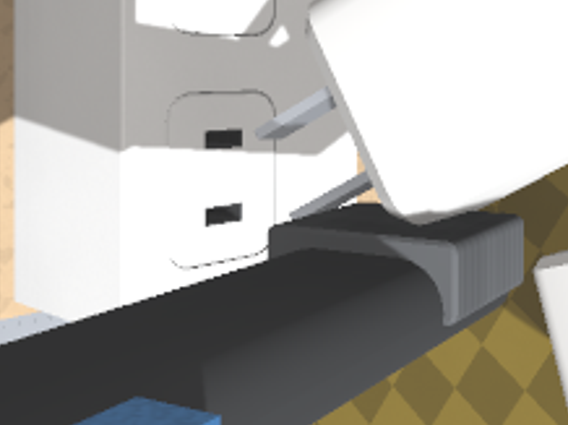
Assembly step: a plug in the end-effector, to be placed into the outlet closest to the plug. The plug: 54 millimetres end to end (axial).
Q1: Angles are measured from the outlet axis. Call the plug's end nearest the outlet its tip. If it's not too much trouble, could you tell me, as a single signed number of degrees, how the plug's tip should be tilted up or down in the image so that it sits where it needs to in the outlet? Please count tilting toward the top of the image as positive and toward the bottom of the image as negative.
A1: +32.3°
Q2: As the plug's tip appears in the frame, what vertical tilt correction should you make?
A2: Tip tilted up
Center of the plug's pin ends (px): (283, 176)
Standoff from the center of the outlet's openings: 27.0 mm
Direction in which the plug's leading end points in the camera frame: [-0.81, 0.49, 0.32]
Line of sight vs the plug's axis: 61.7 degrees
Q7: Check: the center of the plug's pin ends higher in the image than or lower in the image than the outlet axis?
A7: Higher
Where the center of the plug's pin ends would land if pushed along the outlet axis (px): (171, 162)
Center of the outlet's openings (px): (224, 176)
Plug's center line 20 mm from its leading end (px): (398, 109)
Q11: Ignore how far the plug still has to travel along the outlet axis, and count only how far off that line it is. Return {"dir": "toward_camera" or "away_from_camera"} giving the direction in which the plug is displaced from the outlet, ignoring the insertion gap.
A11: {"dir": "toward_camera"}
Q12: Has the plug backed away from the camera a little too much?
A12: No
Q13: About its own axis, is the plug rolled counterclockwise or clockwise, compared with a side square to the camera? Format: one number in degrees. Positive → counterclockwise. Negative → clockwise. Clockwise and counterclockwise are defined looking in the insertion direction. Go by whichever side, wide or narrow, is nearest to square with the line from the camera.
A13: -13.3
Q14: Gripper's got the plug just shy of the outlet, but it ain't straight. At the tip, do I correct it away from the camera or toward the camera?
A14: Away
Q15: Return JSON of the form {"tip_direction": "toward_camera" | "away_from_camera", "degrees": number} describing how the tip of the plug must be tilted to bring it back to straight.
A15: {"tip_direction": "away_from_camera", "degrees": 13.7}
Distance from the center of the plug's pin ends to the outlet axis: 11.1 mm
